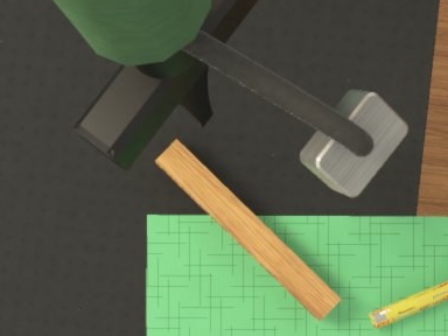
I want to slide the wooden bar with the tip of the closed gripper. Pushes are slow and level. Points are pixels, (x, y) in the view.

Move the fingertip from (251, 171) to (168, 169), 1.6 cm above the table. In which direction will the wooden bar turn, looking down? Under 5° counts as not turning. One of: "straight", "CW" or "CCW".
CCW
